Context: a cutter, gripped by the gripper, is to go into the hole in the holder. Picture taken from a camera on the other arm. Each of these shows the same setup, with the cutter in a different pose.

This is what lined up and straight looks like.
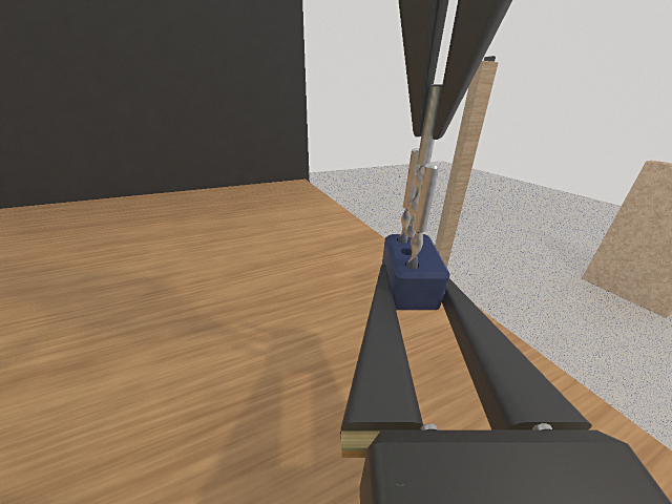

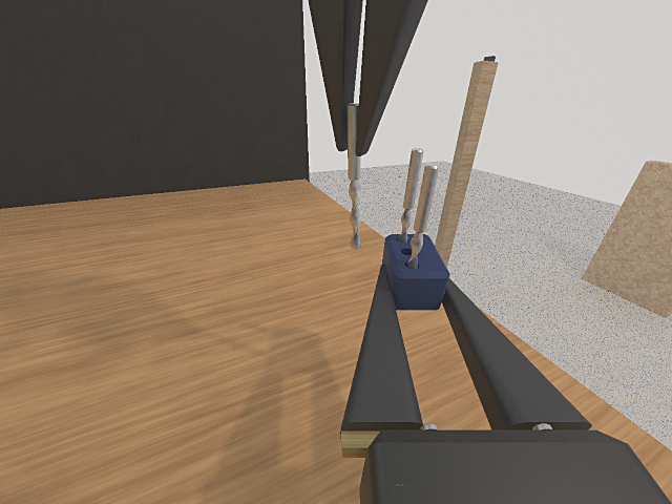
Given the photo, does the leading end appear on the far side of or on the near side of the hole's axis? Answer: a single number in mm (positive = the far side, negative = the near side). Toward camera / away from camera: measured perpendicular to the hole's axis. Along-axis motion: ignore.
-7.4
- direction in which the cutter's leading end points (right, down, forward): [0.05, 0.84, 0.54]

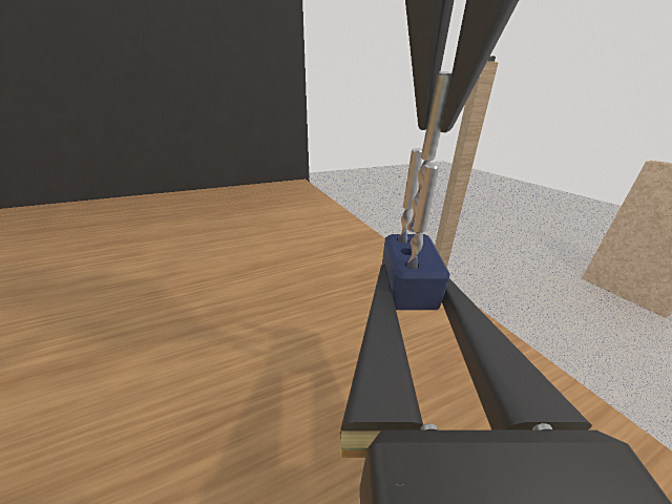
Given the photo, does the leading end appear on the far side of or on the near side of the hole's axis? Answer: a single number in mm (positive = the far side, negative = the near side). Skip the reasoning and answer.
-1.6
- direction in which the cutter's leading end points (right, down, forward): [0.02, 0.75, 0.66]

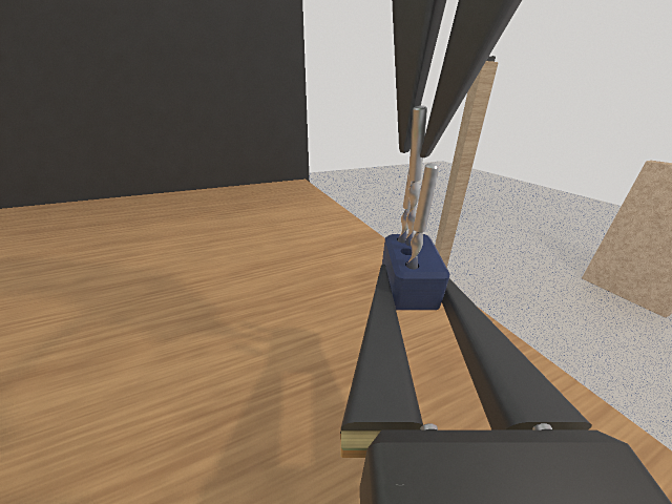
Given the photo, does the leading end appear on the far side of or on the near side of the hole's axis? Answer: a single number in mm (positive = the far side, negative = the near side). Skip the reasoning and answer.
3.1
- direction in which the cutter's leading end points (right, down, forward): [0.11, 0.79, 0.60]

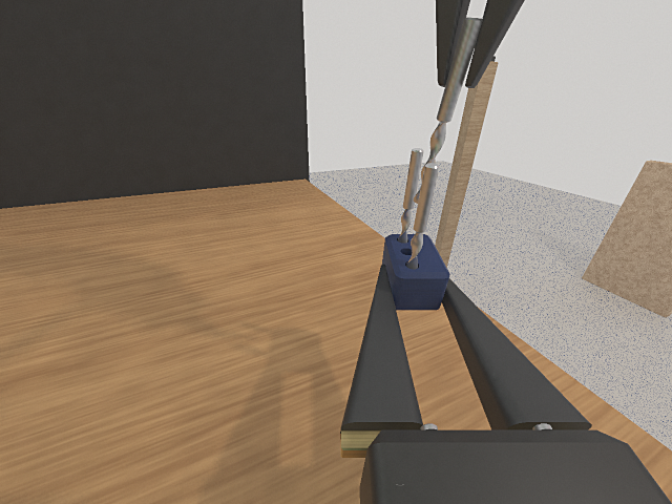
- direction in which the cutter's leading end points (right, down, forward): [-0.05, 0.74, 0.67]

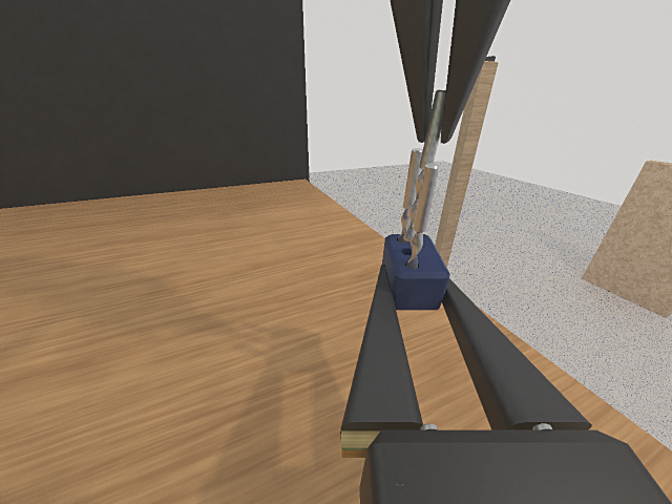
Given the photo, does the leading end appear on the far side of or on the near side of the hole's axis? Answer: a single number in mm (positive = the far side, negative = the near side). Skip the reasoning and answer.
-1.5
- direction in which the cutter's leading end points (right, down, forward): [-0.05, 0.84, 0.54]
